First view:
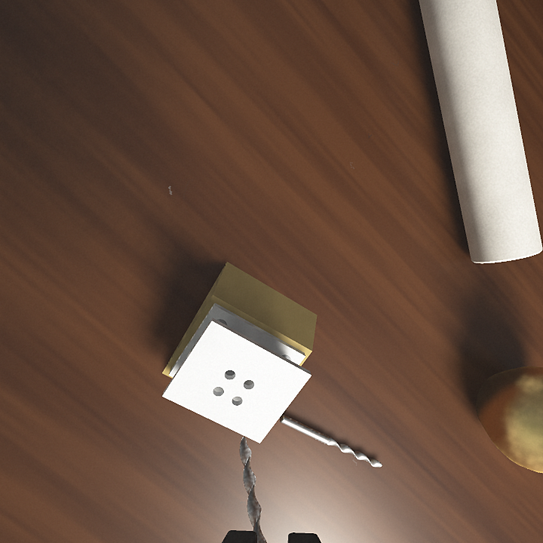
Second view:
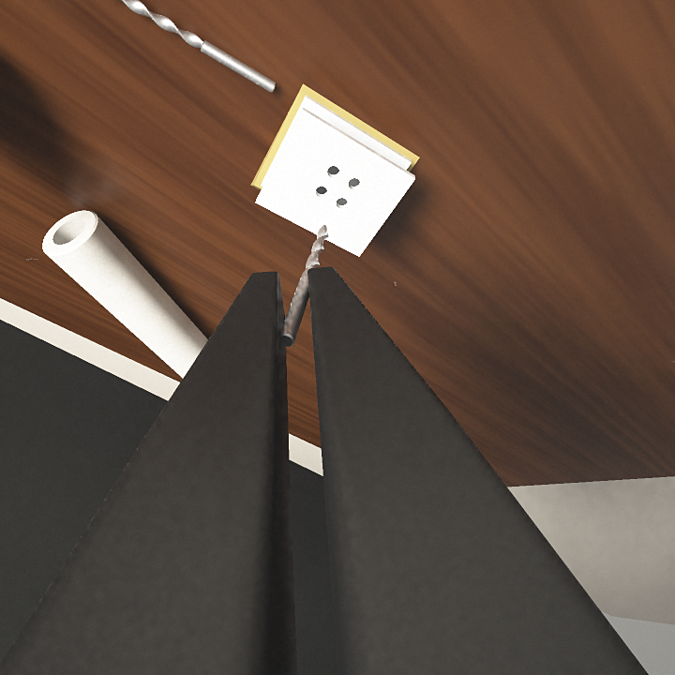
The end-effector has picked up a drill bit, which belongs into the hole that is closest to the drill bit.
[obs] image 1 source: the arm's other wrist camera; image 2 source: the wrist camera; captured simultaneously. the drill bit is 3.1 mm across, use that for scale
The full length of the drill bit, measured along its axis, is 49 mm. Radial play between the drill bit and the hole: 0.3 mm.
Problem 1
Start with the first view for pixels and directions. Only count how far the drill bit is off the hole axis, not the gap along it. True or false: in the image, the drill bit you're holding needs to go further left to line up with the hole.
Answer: False
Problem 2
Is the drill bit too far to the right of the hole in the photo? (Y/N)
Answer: N
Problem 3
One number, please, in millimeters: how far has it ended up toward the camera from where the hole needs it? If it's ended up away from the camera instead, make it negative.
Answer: -1 mm
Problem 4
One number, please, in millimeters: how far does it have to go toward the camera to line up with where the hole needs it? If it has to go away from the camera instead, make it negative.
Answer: +1 mm
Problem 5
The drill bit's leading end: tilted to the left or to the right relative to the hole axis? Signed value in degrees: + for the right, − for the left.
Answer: -6
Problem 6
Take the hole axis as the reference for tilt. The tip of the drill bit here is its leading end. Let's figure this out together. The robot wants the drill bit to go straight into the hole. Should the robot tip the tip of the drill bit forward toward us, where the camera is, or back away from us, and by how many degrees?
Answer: Back away from us, 5 degrees.
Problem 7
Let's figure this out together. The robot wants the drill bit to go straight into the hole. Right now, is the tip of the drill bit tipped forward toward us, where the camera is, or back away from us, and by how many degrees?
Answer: Forward toward us, 5 degrees.
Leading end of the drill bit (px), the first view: (243, 441)
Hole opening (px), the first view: (248, 384)
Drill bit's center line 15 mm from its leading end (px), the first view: (251, 491)
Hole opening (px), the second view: (321, 192)
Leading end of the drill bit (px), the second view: (324, 229)
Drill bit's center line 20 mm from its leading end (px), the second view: (312, 265)
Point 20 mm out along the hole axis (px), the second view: (318, 223)
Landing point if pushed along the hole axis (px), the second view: (327, 189)
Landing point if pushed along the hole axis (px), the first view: (243, 386)
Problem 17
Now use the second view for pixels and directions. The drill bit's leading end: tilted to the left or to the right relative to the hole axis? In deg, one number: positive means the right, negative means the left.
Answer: +7
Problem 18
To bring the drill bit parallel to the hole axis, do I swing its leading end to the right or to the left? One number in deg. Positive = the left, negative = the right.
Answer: +7
